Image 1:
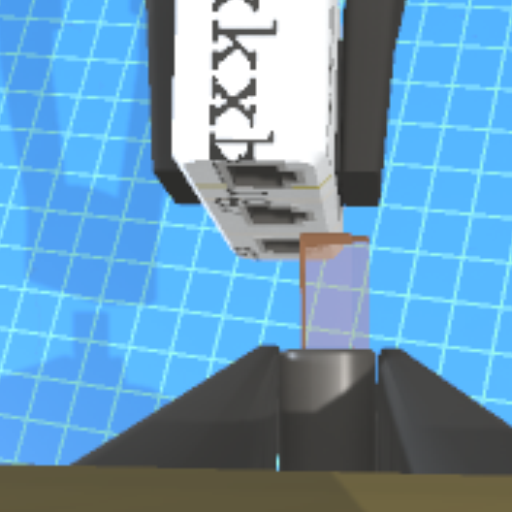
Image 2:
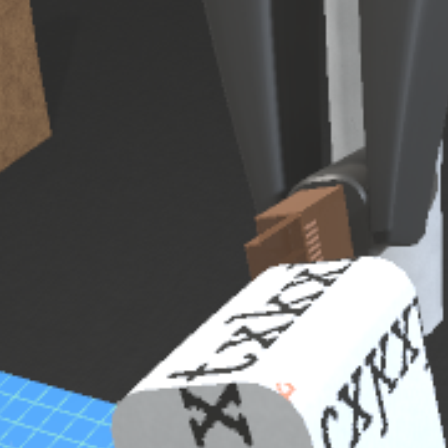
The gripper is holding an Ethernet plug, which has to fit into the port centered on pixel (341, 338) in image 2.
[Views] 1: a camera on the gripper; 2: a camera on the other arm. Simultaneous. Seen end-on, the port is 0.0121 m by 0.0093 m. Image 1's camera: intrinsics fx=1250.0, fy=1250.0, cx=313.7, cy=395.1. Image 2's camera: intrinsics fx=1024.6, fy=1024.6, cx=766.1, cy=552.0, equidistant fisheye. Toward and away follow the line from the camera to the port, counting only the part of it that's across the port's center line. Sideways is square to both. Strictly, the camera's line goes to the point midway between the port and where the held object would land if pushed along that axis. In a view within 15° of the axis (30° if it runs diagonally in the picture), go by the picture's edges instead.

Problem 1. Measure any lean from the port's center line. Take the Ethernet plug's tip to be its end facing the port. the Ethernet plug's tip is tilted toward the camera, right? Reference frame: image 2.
yes

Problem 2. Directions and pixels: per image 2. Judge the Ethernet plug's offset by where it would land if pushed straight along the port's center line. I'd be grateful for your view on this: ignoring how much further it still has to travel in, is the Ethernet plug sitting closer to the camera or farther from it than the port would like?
farther

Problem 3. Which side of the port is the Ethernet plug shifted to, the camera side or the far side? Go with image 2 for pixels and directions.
The far side, 4.7 mm.

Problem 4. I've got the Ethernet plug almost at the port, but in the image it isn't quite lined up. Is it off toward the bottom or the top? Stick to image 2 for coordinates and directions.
top

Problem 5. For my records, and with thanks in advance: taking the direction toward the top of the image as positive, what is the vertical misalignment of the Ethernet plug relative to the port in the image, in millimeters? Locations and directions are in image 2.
+11.9 mm

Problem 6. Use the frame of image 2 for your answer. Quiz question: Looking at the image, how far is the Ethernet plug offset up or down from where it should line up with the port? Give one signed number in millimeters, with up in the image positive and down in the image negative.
+11.9 mm

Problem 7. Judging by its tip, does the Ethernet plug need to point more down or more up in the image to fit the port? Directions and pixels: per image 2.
down

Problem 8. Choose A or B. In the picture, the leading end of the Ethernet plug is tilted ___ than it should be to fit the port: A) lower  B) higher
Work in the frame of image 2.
B

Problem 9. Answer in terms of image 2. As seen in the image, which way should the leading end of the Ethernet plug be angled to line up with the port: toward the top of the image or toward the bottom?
bottom
